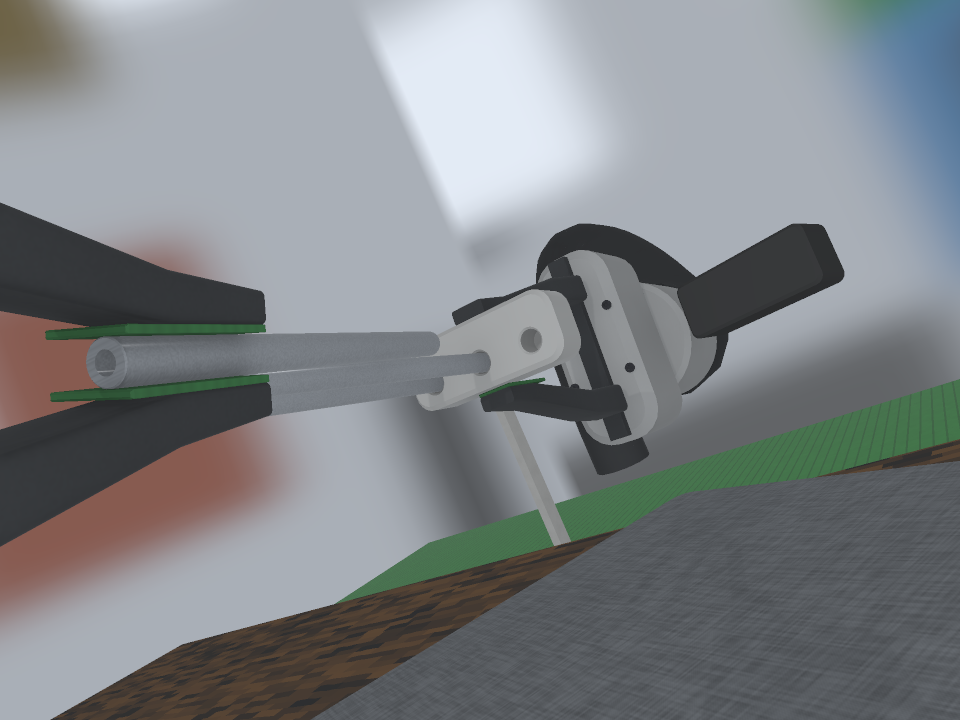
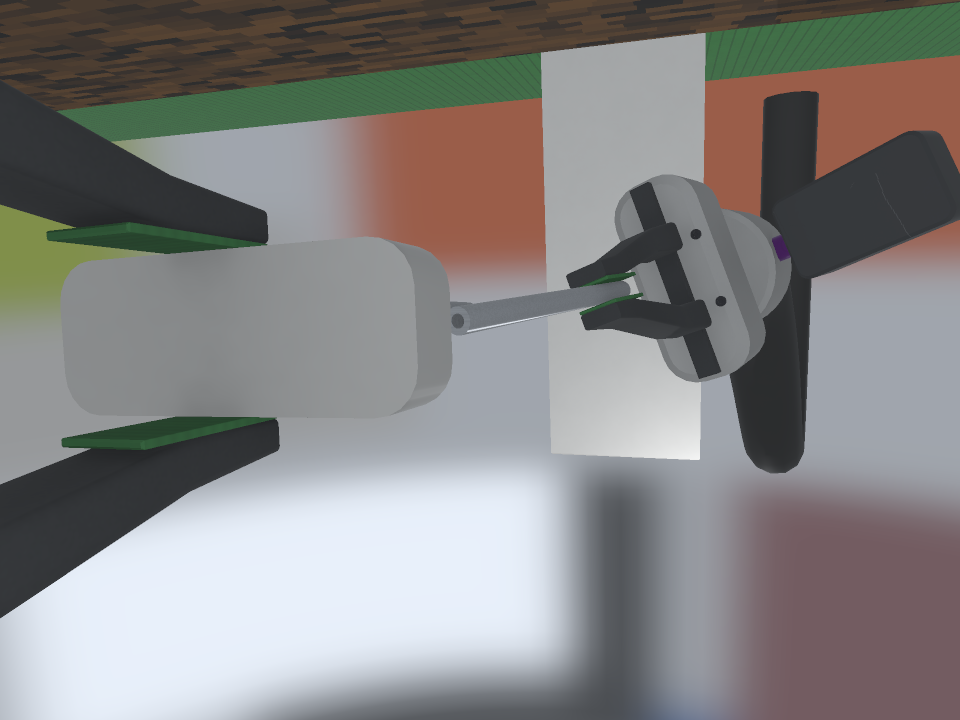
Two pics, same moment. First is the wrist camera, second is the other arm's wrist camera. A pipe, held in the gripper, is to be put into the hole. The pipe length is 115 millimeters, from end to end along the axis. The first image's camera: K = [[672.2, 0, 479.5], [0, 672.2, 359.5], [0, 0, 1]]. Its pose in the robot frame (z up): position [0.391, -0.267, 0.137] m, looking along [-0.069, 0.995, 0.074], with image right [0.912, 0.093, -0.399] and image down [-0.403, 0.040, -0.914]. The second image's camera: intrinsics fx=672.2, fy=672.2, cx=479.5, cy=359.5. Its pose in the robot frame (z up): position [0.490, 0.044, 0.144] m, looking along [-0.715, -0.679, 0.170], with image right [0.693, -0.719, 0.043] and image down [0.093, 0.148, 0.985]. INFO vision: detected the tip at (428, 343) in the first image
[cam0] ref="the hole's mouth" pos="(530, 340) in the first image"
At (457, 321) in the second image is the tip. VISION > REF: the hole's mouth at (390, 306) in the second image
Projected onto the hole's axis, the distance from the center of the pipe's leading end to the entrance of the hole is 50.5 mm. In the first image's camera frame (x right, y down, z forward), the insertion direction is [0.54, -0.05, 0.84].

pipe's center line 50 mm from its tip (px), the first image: (344, 348)
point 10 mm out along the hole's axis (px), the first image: (516, 341)
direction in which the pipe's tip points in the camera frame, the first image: [0.32, -0.05, 0.95]
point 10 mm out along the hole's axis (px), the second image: (413, 307)
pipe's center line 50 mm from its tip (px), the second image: (547, 304)
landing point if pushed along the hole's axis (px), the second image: (358, 323)
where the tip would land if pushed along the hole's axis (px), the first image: (512, 340)

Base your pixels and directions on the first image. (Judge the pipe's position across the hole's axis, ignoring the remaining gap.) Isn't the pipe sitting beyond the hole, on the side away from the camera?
Yes

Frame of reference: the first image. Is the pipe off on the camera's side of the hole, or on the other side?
the other side

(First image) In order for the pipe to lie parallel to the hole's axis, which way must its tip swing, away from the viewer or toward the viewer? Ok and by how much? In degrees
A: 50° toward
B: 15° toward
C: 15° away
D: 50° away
B

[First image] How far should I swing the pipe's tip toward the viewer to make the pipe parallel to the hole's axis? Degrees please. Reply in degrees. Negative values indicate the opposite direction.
15

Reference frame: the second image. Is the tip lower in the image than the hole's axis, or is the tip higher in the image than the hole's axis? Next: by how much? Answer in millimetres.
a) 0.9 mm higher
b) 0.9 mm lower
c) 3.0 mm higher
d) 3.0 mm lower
d

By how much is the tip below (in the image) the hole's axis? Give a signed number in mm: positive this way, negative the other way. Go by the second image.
3.0

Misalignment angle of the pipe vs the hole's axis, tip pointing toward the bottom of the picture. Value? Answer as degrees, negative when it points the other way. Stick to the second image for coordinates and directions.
6
